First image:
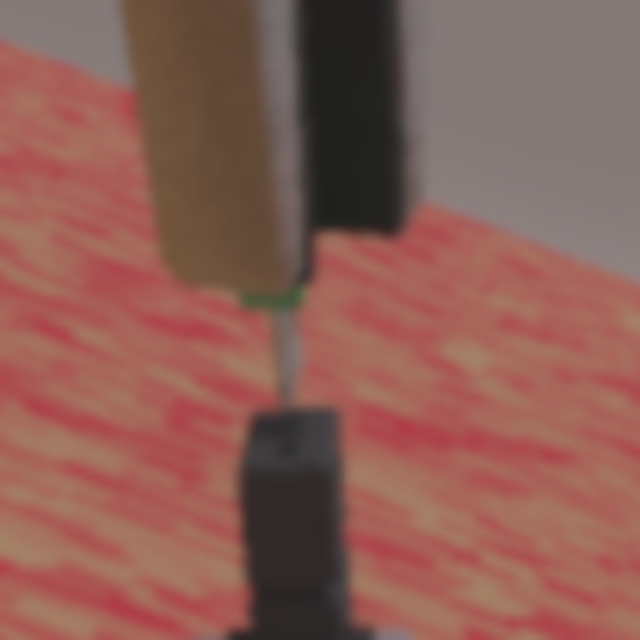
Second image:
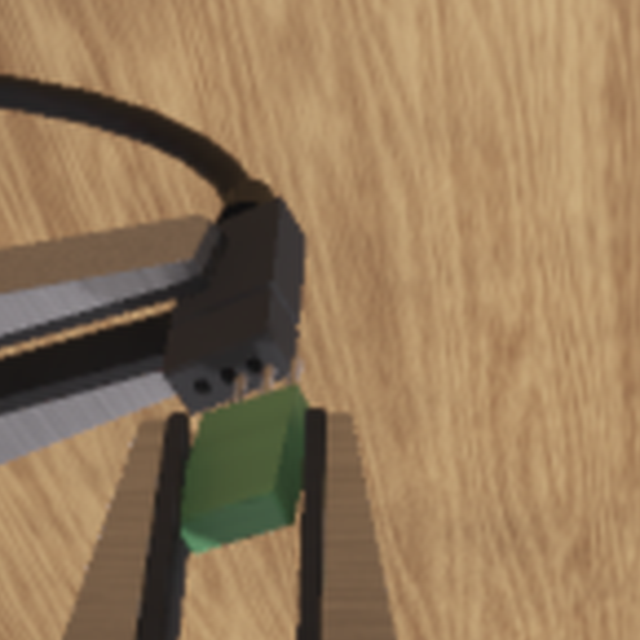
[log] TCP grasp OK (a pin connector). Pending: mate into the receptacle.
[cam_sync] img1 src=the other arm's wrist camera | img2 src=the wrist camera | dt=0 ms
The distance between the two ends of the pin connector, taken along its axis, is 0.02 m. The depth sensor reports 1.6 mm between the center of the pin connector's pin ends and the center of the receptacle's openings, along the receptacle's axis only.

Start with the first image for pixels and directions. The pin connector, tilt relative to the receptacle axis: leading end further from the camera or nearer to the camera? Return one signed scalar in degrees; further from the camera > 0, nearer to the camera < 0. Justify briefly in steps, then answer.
Leading end at (291, 383)
10 mm back along its center line: (271, 216)
If it were straight, that would be at (278, 212)
The difference has a component of 3.1 px nearer to the camera
At about 4.6 px/mm, that's 3.1 / 4.6 = 0.7 mm
Its back end leans asin(0.7 / 10) = 4° that way, so its leading end points further from the camera
=> 4

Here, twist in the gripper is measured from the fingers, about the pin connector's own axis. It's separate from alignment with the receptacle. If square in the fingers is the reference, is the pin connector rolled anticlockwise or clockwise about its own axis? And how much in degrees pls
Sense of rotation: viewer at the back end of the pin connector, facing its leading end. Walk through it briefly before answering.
Across its leading end, its midline runs from (283, 383) to (299, 382)
Square in the fingers, that would run from (284, 382) to (298, 384)
So it's rolled about 23° anticlockwise
=> Anticlockwise, 23°

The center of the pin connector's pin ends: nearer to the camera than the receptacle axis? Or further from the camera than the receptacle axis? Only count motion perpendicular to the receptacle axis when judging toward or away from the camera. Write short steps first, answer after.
The first image: leading end at (291, 383), receptacle at (289, 434)
The second image: leading end at (269, 370), receptacle at (228, 376)
Let g be the gap along the axis, d the offset away from the first image's camera, and s the offset to the right in the first image
s ≈ 0.3 mm
In the first image it looks 2.9 mm out along the axis: 0.94 g + 0.33 d = 2.9
In the second image it looks 3.3 mm across the axis (right is positive): 0.76 d + 0.65 s = 3.3
Solving: g = 1.7 mm, d = 4.1 mm
=> Further

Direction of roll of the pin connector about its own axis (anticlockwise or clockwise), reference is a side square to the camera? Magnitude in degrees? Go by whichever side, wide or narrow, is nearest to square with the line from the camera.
Clockwise, 8°
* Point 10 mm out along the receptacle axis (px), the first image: (276, 260)
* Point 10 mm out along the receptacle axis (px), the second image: (218, 448)
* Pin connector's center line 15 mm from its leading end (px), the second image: (242, 481)
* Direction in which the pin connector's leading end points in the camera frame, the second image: [0.07, -0.59, 0.81]
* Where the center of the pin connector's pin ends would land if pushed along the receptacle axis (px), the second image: (270, 359)
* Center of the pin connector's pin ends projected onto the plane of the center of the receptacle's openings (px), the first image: (293, 410)

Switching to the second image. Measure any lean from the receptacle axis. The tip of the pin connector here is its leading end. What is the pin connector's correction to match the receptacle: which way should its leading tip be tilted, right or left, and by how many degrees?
Left, 4 degrees

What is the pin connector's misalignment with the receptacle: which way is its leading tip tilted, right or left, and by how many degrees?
Right, 4 degrees
